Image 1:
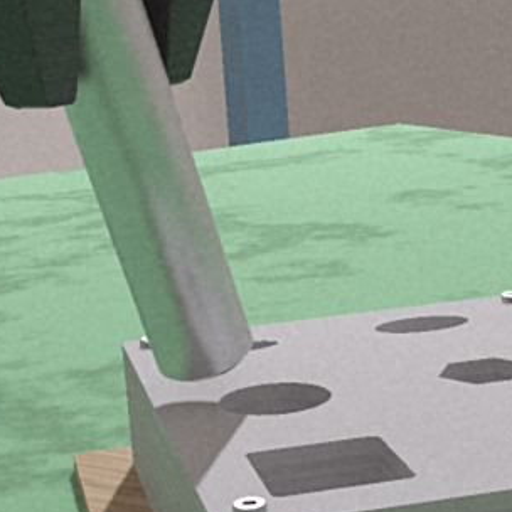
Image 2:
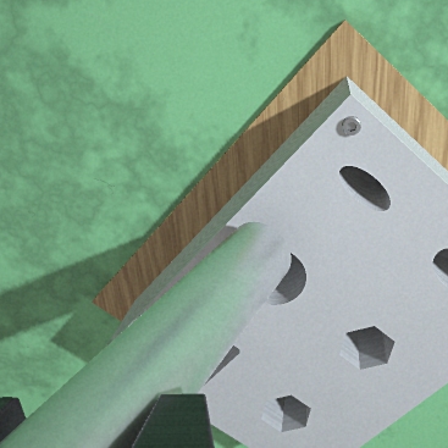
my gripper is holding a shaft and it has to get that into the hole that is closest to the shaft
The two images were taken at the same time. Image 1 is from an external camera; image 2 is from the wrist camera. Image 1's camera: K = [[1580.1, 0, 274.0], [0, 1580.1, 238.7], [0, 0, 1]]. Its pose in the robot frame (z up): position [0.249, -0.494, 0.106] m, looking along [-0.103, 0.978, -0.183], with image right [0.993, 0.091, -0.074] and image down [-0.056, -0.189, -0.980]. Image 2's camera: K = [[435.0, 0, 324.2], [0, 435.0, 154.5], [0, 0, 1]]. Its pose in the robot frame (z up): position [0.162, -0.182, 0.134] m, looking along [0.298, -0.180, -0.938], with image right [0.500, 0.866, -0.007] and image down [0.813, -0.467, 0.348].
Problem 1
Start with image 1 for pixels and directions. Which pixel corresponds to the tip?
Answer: (207, 358)
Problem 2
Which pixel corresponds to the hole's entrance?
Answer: (275, 398)
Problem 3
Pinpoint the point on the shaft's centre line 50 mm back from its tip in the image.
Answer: (118, 100)
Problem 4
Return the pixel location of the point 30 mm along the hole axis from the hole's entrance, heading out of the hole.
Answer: (261, 227)
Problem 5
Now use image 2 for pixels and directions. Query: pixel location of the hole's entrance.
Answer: (272, 277)
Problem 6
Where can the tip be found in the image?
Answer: (262, 249)
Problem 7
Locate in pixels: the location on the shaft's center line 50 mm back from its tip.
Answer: (118, 408)
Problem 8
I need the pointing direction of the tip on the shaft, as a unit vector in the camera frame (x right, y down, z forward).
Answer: [0.33, -0.31, 0.89]
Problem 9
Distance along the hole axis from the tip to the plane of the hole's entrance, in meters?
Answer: 0.0063 m
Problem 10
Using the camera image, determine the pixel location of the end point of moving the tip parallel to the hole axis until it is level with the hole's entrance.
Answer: (265, 237)
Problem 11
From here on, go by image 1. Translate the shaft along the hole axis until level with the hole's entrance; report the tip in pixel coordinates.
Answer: (210, 392)
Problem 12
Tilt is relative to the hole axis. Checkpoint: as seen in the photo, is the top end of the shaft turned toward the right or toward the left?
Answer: left
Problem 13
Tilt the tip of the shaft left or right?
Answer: Left
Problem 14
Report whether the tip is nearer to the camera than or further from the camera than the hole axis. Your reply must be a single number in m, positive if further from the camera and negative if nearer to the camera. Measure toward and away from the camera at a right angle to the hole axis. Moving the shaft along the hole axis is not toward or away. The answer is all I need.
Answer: 0.0069
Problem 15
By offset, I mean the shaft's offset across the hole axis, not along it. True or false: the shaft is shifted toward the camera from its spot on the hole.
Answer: False
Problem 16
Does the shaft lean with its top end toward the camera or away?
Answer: toward
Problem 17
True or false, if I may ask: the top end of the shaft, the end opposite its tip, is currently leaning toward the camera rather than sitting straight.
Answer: True
